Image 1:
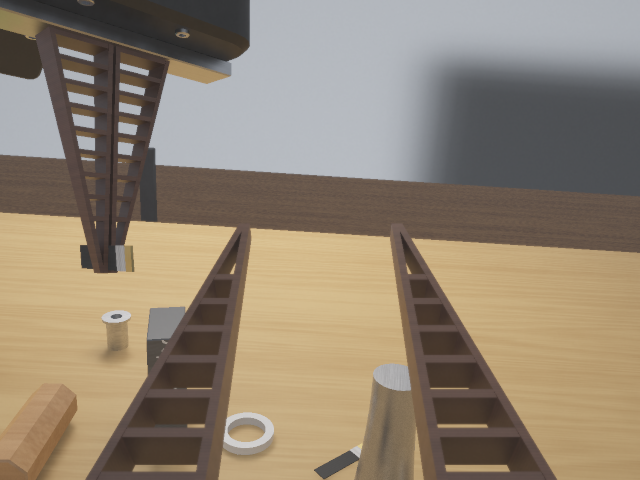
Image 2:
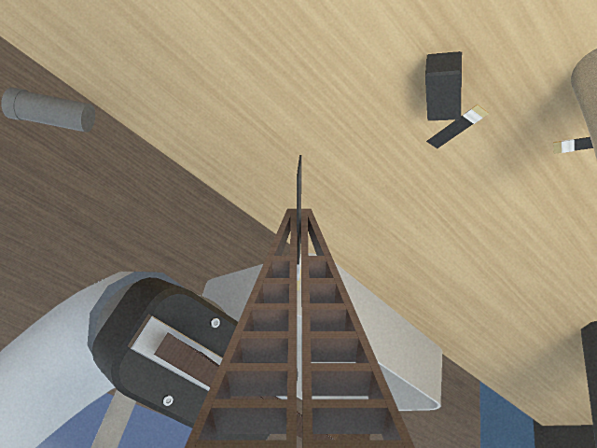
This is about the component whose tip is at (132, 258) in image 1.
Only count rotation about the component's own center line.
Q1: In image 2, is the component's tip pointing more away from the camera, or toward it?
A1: Away
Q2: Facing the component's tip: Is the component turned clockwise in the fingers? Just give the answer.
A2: No
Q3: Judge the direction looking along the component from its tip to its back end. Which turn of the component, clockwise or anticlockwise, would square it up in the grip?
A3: Clockwise
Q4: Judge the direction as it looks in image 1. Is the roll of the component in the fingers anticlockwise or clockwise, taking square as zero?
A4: Anticlockwise
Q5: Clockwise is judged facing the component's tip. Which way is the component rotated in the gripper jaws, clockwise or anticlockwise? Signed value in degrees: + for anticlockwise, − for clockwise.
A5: 4
